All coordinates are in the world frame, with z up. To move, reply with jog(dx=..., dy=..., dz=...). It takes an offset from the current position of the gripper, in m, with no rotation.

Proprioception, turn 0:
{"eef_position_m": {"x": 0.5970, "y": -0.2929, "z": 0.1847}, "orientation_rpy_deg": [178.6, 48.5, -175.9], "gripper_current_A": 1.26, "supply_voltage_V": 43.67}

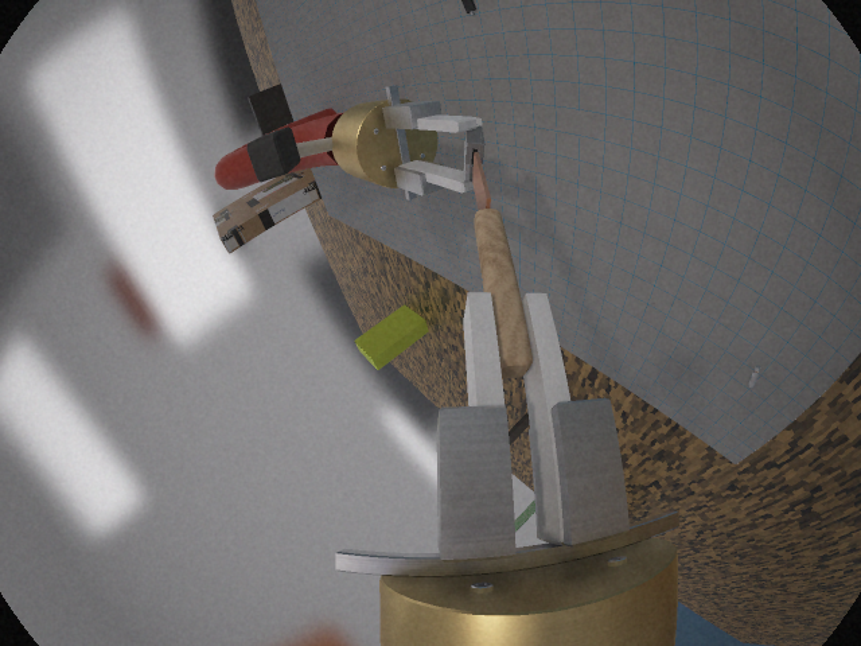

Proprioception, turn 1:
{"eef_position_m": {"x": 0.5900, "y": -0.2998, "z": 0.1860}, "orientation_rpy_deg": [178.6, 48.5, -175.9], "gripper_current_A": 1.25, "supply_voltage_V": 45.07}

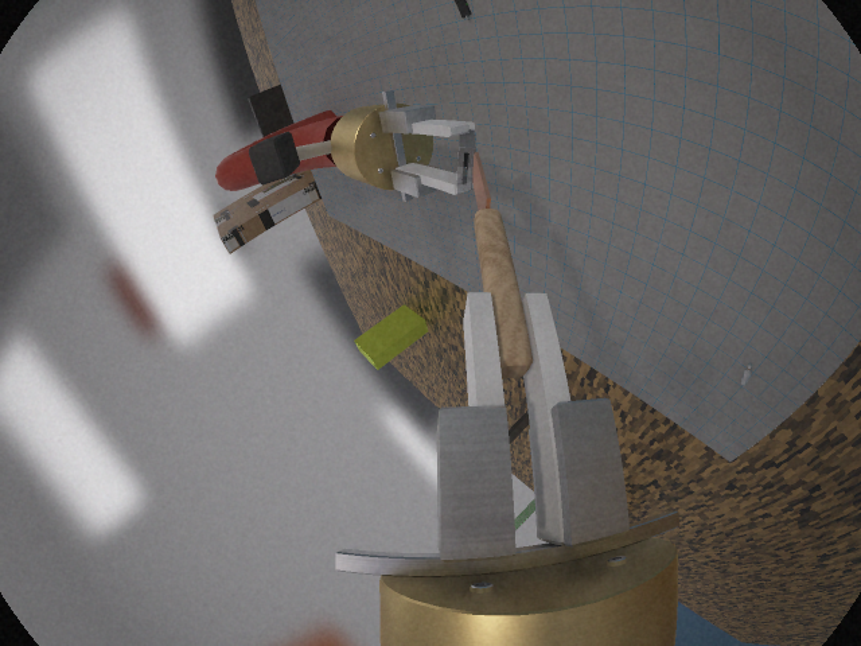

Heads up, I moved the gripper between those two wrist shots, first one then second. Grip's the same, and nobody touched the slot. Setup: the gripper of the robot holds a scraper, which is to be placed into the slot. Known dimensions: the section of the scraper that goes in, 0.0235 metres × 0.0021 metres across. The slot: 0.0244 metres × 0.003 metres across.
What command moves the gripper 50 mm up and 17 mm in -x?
jog(dx=-0.0170, dy=0.0000, dz=0.0500)

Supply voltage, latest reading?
45.07 V
